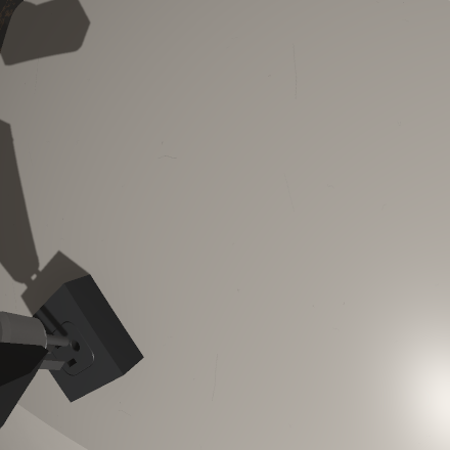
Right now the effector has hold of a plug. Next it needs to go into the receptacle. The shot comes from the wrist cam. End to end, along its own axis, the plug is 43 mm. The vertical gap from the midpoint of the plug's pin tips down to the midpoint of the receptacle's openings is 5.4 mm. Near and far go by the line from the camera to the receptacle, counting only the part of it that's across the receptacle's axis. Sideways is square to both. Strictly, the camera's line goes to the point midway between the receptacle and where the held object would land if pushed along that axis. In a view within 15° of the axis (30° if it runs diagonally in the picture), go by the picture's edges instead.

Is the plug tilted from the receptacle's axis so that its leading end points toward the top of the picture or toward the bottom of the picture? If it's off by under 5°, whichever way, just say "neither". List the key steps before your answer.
Leading end at (61,350)
10 mm back along its center line: (47,348)
If it were straight, that would be at (49,357)
The difference has a component of 8.9 px toward the top of the picture
At about 1.93 px/mm, that's 8.9 / 1.93 = 4.6 mm
Its tail end leans asin(4.6 / 10) = 27° that way, so its leading end points toward the bottom of the picture
Final answer: Down
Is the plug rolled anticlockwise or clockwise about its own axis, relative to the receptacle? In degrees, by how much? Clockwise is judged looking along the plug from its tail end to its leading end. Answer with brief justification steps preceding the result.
Across its leading end, its midline runs from (54,360) to (68,338)
Matched to the receptacle, that would run from (52,356) to (71,343)
So it's rolled about 24° anticlockwise
Final answer: Anticlockwise, 24°
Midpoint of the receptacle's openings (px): (69,349)
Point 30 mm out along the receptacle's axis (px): (30,373)
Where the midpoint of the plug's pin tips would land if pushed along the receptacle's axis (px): (68,346)
